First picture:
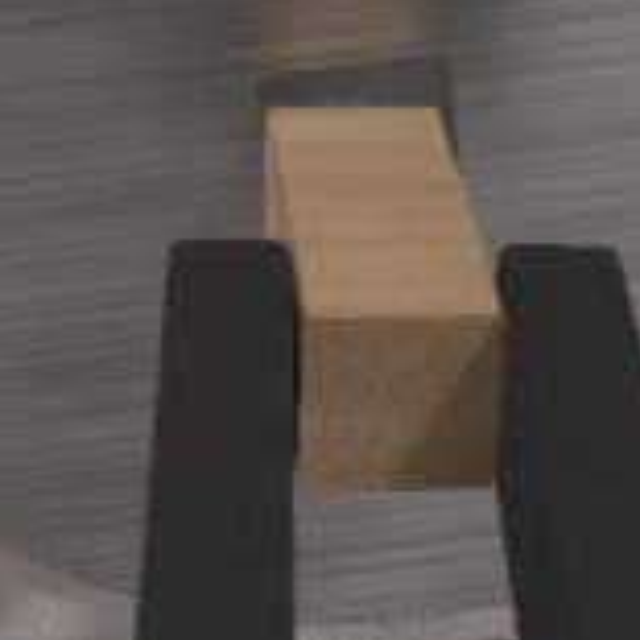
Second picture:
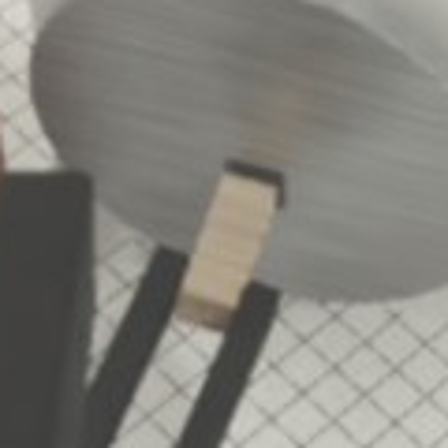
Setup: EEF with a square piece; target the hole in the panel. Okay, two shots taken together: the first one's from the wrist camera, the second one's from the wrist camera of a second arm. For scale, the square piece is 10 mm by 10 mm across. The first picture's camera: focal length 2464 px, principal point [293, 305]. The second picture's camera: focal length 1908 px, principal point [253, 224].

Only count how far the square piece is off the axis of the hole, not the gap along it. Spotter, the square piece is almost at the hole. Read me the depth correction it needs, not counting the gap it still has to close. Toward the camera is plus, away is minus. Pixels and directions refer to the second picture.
+1.3 mm
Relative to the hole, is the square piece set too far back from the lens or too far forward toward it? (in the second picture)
Too far back from the lens, 1.3 mm.
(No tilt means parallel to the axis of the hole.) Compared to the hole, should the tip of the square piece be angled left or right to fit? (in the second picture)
Right.
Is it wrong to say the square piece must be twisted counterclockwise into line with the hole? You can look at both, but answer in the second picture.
No
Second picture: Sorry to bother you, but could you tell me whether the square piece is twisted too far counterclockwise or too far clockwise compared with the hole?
Clockwise
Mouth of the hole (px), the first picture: [361, 152]
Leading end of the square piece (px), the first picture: [349, 186]
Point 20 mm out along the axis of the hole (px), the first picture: [384, 312]
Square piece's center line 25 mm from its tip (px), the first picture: [400, 400]
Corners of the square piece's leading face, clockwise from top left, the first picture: [265, 108], [438, 106], [430, 260], [263, 263]
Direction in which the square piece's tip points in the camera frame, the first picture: [-0.08, -0.47, 0.88]
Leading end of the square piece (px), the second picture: [246, 196]
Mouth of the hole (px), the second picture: [255, 184]
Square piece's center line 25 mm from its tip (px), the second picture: [205, 311]
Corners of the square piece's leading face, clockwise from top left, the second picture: [222, 172], [277, 188], [270, 219], [217, 203]
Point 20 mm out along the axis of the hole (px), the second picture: [218, 274]
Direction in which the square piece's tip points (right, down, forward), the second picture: [0.28, -0.79, 0.55]
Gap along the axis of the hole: 2.1 mm
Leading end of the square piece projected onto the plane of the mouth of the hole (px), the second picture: [250, 187]
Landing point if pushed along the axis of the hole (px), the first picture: [347, 170]
